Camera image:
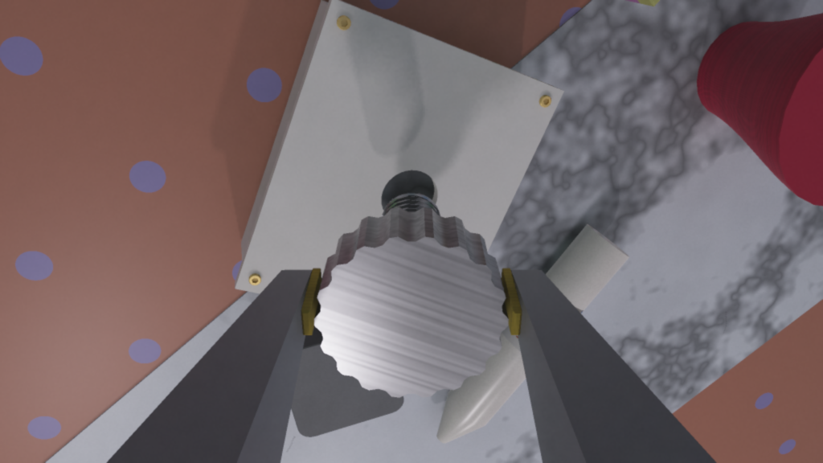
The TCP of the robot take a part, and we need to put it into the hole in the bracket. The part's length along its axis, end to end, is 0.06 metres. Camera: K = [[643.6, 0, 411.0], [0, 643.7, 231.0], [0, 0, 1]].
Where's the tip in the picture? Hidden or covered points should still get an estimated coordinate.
(411, 218)
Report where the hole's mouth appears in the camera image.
(409, 197)
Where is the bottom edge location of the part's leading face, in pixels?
(411, 242)
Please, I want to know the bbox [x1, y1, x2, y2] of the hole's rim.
[381, 170, 437, 223]
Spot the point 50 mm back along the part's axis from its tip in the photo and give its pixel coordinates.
(411, 300)
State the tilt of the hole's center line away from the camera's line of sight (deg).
28°
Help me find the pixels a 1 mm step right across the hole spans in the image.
2.7
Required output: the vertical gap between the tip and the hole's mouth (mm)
16.6 mm
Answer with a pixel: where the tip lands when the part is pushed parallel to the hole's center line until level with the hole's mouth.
(399, 199)
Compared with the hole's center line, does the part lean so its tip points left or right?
Right
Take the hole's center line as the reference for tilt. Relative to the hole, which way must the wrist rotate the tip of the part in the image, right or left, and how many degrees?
Left, 15 degrees
